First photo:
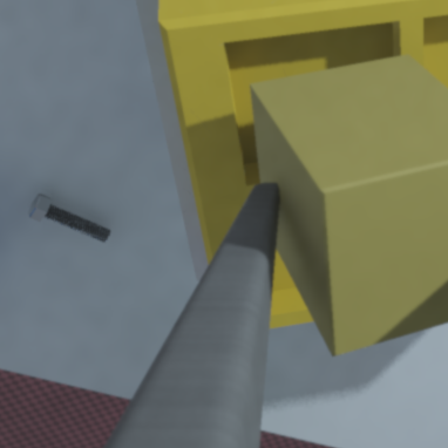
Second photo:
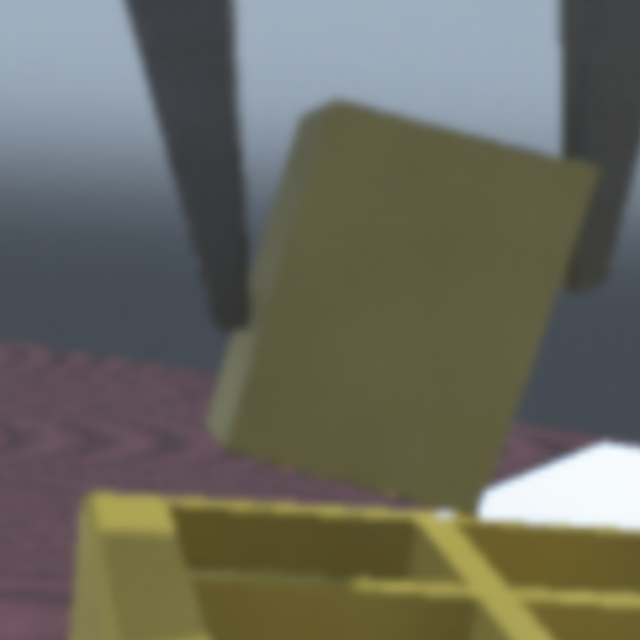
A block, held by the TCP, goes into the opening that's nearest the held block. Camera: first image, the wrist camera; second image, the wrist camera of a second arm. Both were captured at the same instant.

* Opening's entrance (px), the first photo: (319, 106)
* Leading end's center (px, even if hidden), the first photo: (335, 141)
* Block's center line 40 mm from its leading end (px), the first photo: (403, 230)
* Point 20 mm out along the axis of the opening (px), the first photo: (331, 153)
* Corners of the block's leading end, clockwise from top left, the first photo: (251, 84), (405, 56), (407, 191), (266, 224)
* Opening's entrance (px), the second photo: (308, 542)
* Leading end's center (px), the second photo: (333, 471)
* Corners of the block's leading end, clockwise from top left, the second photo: (208, 429), (428, 489), (473, 519), (226, 451)
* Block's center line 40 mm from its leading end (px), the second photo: (420, 201)
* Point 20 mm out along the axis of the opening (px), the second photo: (325, 411)
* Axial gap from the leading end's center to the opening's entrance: 11.7 mm
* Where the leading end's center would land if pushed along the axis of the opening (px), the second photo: (323, 547)
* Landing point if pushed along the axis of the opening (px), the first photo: (328, 115)
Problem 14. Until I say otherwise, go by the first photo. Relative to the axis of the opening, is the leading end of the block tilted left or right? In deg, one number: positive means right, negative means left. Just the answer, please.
-12
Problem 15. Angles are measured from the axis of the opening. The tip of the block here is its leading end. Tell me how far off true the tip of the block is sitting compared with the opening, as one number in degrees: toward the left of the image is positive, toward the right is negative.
12°
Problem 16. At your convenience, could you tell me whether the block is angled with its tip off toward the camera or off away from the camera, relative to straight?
Away
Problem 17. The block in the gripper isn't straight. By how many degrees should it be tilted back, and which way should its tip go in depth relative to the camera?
4°, tip toward the camera
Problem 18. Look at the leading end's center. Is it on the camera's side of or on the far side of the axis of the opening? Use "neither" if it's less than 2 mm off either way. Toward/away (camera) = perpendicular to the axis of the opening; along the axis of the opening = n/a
Far side
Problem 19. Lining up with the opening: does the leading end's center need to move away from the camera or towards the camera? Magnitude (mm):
Towards, 2.9 mm
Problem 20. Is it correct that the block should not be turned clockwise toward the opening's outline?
Yes
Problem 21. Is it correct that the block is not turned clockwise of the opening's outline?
No
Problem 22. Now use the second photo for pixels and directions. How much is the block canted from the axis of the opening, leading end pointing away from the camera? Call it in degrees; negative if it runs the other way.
-8
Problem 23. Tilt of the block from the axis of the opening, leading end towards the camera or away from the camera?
Towards
